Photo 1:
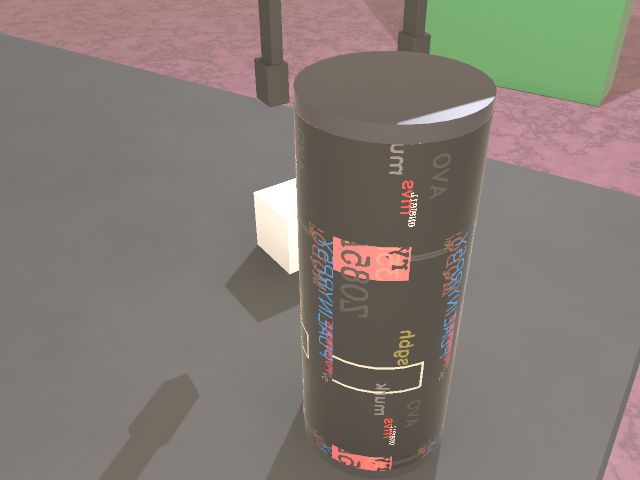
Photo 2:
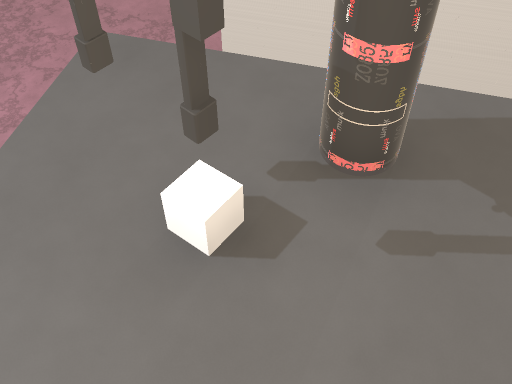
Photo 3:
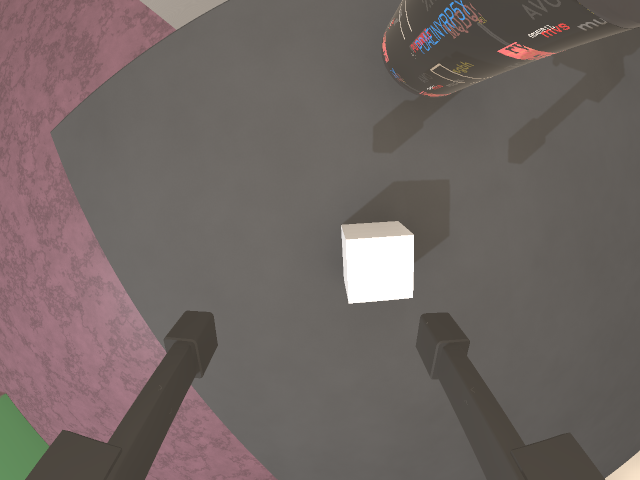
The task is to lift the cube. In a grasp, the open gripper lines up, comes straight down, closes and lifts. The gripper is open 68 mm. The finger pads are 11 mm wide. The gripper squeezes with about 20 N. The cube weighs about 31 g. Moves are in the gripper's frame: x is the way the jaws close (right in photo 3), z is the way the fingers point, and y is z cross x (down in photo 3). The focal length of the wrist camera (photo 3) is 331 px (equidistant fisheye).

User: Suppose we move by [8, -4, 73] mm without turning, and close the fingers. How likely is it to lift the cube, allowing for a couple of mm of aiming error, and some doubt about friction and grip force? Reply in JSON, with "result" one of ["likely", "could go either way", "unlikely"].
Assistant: {"result": "unlikely"}

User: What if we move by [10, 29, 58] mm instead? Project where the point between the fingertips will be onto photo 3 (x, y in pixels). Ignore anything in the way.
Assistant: [336, 323]

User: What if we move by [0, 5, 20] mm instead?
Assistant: [316, 317]

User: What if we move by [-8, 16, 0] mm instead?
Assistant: [292, 371]

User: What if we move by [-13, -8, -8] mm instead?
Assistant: [272, 323]
